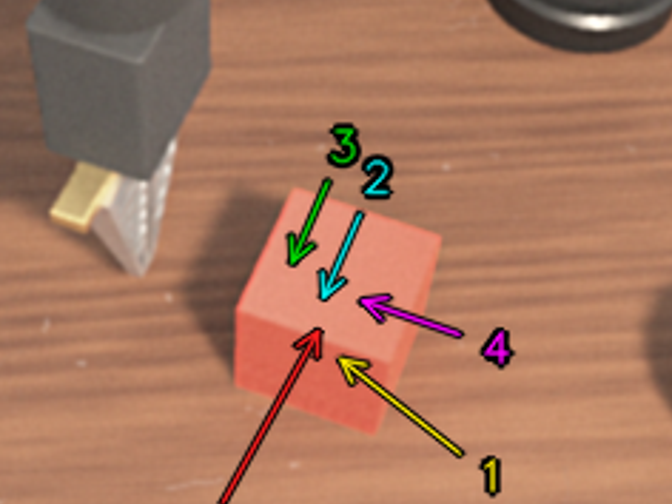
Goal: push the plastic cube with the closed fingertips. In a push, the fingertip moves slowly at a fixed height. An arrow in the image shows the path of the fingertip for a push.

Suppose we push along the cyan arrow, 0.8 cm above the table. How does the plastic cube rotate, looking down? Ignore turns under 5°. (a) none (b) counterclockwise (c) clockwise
b

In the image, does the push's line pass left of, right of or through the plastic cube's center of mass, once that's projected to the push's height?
Left of it

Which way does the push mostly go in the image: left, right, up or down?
down

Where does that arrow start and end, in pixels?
From [360, 214] to [323, 297]
